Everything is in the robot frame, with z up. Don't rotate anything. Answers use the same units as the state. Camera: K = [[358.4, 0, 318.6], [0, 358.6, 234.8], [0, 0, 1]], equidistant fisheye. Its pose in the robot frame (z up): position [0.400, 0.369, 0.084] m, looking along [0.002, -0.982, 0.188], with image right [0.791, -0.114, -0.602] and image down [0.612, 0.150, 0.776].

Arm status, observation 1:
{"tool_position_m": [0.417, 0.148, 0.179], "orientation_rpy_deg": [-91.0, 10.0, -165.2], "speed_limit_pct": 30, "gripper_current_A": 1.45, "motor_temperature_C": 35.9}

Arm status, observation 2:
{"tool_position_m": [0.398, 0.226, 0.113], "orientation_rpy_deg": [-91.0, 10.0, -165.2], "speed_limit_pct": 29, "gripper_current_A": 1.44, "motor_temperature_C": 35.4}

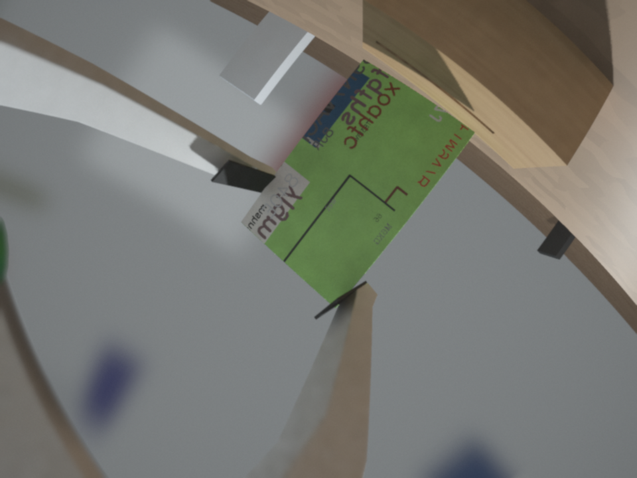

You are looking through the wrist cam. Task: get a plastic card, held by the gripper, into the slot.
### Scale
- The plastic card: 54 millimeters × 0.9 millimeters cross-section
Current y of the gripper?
0.226 m
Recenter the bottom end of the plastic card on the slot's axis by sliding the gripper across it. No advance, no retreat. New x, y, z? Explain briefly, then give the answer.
Now at [0.398, 0.226, 0.113]
Move by [0.004, 0.008, 0.000]
x: 0.398 + 0.004 = 0.402
y: 0.226 + 0.008 = 0.234
z: 0.113 + 0.000 = 0.113
Answer: [0.402, 0.234, 0.113]
